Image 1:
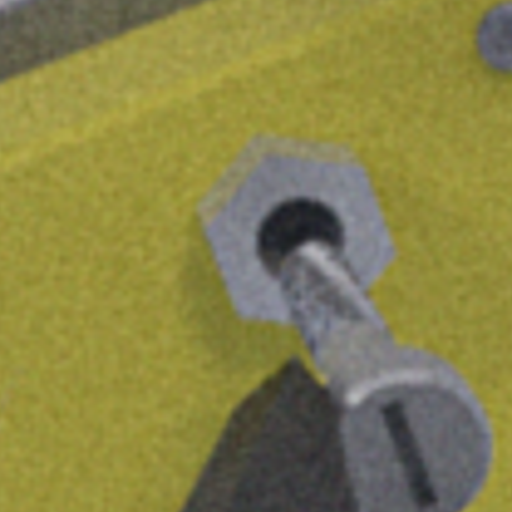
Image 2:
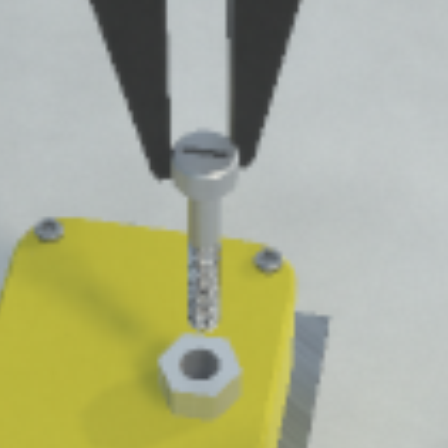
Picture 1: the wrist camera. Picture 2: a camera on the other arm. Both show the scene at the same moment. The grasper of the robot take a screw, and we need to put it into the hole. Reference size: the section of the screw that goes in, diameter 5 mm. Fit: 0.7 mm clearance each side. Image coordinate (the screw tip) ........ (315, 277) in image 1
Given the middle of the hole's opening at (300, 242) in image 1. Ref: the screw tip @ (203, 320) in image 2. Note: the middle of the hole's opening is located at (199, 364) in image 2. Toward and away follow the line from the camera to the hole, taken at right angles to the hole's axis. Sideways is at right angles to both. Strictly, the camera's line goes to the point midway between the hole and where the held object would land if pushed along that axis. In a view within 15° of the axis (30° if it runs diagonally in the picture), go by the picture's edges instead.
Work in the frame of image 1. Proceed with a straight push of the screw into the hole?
Not yet. Move the screw 0.6 mm further from the camera. Then guide it straight in.
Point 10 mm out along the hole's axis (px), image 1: (320, 279)
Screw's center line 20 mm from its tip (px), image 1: (361, 364)
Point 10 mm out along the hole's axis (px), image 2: (199, 324)
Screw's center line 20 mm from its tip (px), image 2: (204, 233)
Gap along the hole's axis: 10.8 mm
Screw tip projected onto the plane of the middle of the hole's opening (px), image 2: (203, 363)
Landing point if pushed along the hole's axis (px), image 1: (293, 236)
